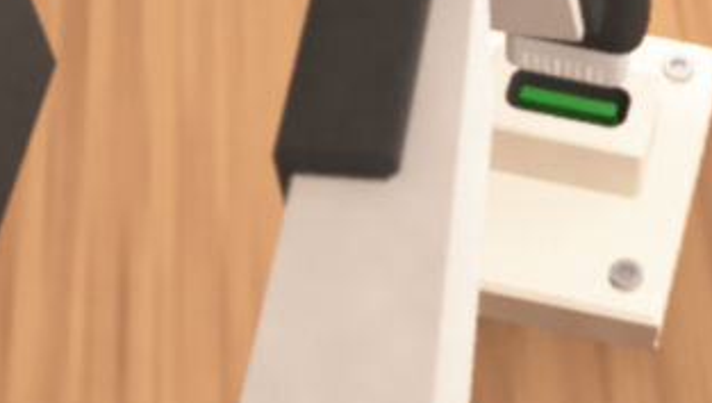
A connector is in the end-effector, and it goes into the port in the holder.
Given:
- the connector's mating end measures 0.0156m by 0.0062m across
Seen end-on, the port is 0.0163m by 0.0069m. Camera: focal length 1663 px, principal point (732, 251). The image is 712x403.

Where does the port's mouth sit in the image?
(568, 97)

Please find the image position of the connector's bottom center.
(568, 58)

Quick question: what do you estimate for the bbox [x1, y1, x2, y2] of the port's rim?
[504, 68, 631, 127]

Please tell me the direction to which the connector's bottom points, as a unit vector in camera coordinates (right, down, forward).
[-0.09, 0.49, 0.86]

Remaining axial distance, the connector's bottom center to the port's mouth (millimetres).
8.5 mm

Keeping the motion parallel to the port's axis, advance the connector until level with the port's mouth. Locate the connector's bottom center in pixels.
(568, 97)

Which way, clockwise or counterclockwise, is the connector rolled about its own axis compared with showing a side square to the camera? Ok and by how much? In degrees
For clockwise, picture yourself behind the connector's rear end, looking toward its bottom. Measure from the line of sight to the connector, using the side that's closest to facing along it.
clockwise, 13.2 deg

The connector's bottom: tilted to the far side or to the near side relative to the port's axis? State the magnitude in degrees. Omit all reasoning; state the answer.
far side, 0.1 deg
